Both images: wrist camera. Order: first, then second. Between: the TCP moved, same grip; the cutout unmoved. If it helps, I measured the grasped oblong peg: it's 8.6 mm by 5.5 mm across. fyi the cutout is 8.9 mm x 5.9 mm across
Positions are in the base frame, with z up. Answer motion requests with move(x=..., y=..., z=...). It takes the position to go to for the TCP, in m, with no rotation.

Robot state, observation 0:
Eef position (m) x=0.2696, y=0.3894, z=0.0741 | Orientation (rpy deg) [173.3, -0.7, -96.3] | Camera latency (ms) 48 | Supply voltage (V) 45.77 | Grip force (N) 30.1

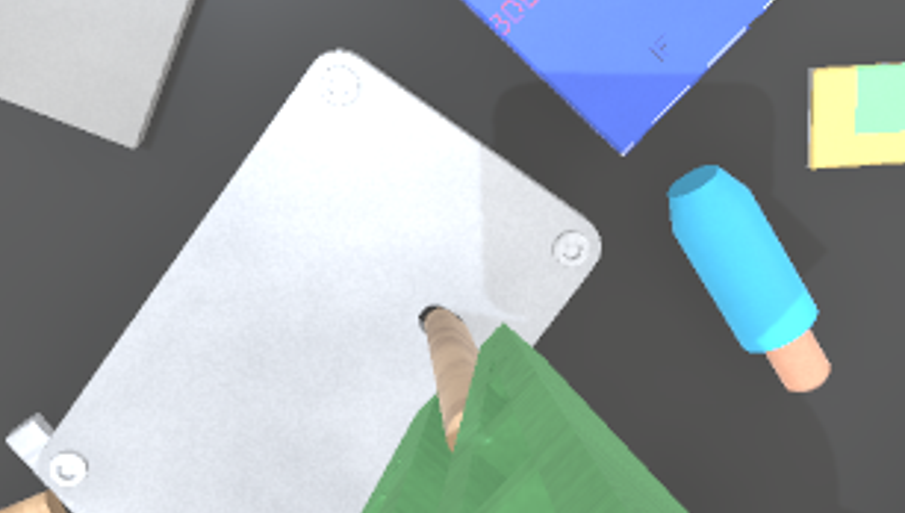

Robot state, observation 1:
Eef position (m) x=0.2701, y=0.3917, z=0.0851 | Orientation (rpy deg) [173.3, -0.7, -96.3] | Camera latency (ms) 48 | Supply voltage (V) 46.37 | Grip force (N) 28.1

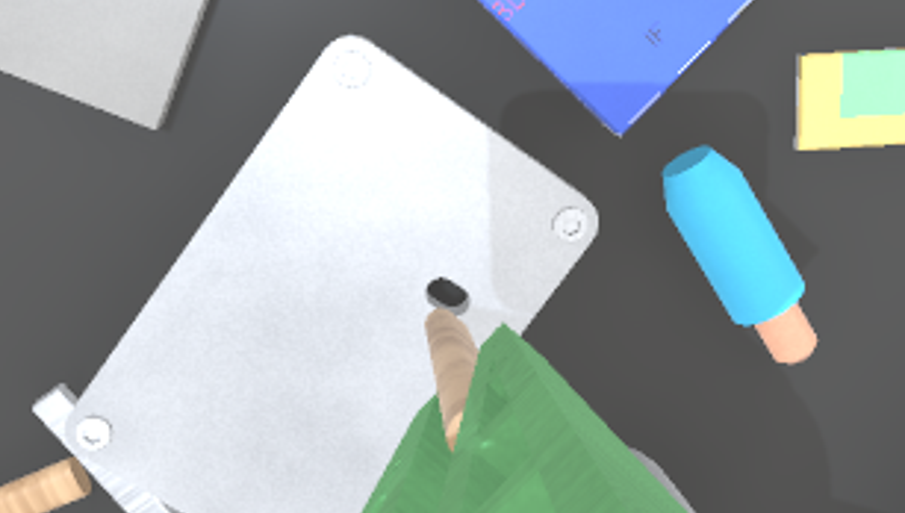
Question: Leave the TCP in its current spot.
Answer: move(x=0.2701, y=0.3917, z=0.0851)

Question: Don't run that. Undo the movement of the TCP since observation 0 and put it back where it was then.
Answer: move(x=0.2696, y=0.3894, z=0.0741)

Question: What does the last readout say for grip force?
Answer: 28.1 N
